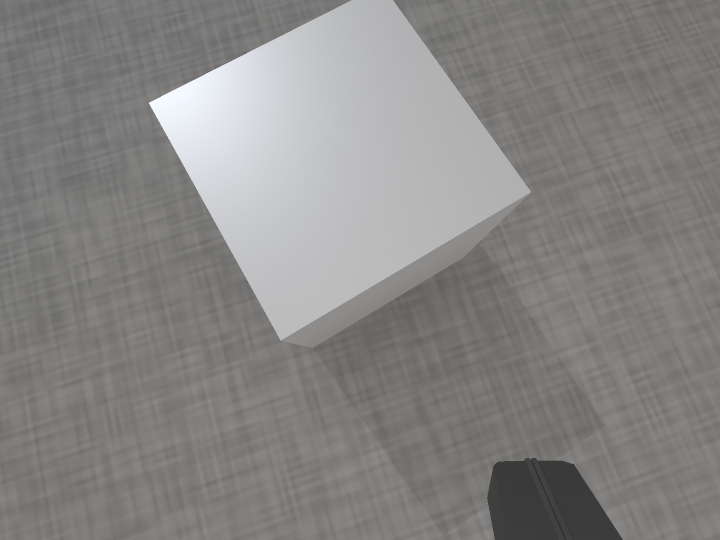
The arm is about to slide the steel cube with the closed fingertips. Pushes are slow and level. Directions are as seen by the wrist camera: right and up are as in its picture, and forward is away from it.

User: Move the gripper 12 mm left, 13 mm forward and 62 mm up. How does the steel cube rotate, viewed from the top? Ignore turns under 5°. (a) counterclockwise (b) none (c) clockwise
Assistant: a

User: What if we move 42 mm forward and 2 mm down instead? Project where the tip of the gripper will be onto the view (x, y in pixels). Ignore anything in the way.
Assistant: [475, 416]

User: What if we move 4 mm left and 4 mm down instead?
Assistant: [509, 490]
